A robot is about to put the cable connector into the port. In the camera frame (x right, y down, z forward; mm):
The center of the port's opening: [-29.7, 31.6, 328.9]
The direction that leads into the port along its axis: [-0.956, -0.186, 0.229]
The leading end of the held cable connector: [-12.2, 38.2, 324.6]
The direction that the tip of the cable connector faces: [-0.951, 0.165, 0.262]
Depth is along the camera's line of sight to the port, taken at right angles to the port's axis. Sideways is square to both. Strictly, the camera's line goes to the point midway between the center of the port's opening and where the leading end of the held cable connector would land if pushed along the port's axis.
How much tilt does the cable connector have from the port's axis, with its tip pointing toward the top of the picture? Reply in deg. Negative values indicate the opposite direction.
-20
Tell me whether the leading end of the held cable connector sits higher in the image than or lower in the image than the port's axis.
lower
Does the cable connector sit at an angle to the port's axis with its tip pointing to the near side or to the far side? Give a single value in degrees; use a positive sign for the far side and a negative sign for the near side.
5
